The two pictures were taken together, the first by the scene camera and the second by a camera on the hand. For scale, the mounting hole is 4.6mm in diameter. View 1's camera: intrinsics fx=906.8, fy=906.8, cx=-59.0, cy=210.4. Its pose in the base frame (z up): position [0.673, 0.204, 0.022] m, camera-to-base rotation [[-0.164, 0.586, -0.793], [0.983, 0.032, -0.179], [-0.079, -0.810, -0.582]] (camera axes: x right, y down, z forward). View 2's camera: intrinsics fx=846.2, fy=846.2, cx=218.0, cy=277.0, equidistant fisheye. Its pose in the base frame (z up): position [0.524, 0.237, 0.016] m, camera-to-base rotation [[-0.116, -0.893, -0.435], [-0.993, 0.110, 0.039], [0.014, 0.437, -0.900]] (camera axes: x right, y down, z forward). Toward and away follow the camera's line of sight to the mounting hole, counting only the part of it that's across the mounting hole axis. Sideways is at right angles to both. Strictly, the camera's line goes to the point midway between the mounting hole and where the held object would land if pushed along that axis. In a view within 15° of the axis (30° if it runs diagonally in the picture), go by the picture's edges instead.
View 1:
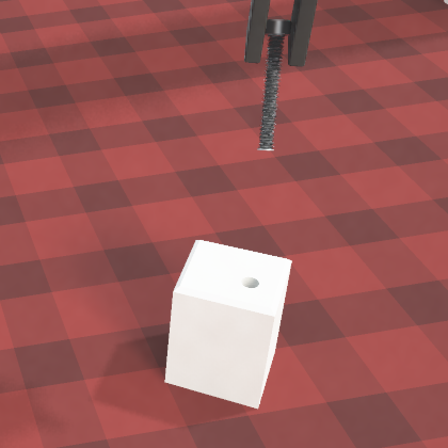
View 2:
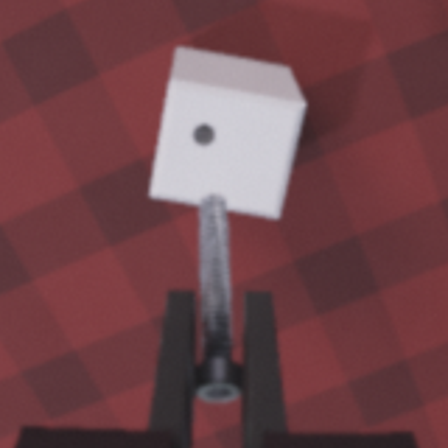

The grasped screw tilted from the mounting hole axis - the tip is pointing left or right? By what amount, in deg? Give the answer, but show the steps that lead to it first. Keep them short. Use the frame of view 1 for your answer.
Tip at (265, 150)
30 mm back along its center line: (277, 22)
If it were straight, that would be at (283, 33)
The difference has a component of 7.6 px left
At about 4.69 px/mm, that's 7.6 / 4.69 = 1.6 mm
Its back end leans asin(1.6 / 30) = 3° that way, so its tip points right
=> right, 3°
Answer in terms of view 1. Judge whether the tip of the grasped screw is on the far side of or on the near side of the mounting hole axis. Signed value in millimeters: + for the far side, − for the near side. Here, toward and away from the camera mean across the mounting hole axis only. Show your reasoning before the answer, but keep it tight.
View 1: tip at (265, 150), mounting hole at (250, 282)
View 2: tip at (212, 201), mounting hole at (204, 135)
Let g be the gap along the axis, d the offset away from view 1's camera, and s the offset to the right in view 1
s ≈ -1.2 mm
In view 1 it looks 31.5 mm out along the axis: 0.77 g + 0.64 d = 31.5
In view 2 it looks 9.5 mm out along the axis: 0.28 g + 0.96 d - 0.06 s = 9.5
Solving: g = 43.2 mm, d = -2.8 mm
=> -2.8
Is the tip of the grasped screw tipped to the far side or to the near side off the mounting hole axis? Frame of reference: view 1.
near side
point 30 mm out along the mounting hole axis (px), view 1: (264, 189)
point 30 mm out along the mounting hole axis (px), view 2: (203, 187)
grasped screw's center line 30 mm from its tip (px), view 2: (218, 390)
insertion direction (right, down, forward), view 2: [-0.01, -0.44, 0.90]
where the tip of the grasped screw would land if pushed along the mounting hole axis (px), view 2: (211, 122)
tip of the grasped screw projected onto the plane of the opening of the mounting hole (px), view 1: (244, 288)
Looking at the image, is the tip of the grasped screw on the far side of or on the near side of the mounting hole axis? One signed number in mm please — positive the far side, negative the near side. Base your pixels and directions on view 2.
-2.6
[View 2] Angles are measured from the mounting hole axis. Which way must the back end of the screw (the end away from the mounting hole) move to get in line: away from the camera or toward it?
Toward it
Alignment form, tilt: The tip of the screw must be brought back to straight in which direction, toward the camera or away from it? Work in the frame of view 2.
The tip must be brought back 31° away from the camera.
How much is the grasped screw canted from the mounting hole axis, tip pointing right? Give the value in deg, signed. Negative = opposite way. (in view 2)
-1
